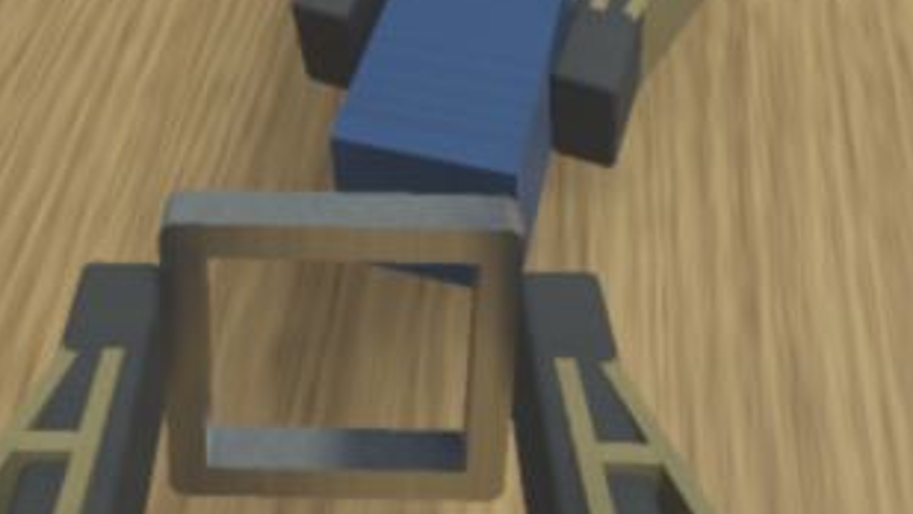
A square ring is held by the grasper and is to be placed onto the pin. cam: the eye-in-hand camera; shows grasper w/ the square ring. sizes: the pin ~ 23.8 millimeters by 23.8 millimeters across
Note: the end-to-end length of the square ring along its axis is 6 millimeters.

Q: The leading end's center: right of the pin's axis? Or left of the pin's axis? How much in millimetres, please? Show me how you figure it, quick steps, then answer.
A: Leading end at (339, 329), pin at (424, 219)
Gap along the axis ≈ 17.0 mm
Pushed straight on, it lands at (381, 213)
Its miss has a component of 43.3 px left
Scale that way ≈ 7.9 px/mm
Offset = 43.3 / 7.9 = 5.5 mm
Answer: 5.5 mm left

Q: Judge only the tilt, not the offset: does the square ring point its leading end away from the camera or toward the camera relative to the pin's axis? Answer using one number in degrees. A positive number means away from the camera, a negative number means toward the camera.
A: +17

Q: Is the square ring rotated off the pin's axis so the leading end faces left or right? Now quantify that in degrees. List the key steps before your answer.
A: Leading end at (339, 329)
10 mm back along its center line: (338, 400)
If it were straight, that would be at (311, 409)
The difference has a component of 22.9 px right
At about 9.19 px/mm, that's 22.9 / 9.19 = 2.5 mm
Its tail end leans asin(2.5 / 10) = 14° that way, so its leading end points left
Answer: 14 degrees left

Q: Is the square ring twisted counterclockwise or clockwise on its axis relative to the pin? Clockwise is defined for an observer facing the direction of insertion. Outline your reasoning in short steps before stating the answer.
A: Across its leading end, its midline runs from (171, 326) to (508, 333)
Matched to the pin, that would run from (171, 334) to (508, 325)
So it's rolled about 4° clockwise
Answer: Clockwise
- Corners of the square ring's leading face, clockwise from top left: (165, 187), (519, 194), (497, 459), (176, 452)
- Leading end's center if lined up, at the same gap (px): (386, 338)
